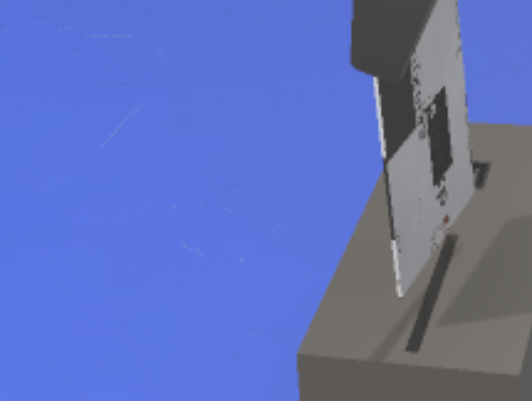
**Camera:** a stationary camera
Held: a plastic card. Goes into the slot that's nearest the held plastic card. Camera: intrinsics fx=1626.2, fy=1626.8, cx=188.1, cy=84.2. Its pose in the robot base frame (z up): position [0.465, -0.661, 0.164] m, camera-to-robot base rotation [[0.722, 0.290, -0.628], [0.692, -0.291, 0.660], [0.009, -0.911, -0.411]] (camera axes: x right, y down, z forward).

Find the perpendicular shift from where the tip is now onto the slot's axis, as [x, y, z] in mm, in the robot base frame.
[2.6, -6.1, 0.0]
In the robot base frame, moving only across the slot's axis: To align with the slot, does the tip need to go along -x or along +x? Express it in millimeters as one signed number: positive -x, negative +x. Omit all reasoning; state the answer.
-2.6
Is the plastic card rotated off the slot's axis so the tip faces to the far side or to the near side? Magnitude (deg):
0.4° to the near side
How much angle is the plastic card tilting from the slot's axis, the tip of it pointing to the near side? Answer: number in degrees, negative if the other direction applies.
0.4
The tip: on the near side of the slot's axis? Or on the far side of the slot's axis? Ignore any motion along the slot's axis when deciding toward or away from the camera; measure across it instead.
Far side
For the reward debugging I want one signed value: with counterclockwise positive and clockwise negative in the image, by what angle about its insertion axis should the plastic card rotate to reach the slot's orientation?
8.8°
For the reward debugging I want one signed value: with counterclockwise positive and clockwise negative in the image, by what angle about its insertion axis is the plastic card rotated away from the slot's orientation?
-8.8°
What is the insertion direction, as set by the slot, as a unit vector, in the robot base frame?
[0.09, 0.04, -0.99]
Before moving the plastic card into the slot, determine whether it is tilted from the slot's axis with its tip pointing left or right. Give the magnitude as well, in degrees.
3.5° right
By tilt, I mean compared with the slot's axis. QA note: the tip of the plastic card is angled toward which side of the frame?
Right
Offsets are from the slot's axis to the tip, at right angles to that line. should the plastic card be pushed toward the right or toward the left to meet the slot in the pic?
toward the left
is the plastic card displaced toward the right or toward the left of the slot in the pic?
toward the right
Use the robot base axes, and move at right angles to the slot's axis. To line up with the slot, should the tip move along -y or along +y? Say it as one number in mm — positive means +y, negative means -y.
-6.1
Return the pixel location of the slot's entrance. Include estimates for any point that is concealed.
(433,289)
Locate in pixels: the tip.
(438,242)
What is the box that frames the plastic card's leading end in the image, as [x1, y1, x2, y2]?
[400, 194, 473, 295]
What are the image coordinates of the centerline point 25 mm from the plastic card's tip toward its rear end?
(429,147)
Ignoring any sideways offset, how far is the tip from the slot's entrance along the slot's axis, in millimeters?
9.3 mm
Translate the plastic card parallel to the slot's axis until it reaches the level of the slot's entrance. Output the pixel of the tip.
(439,276)
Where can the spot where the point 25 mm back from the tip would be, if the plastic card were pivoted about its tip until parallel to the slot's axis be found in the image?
(435,147)
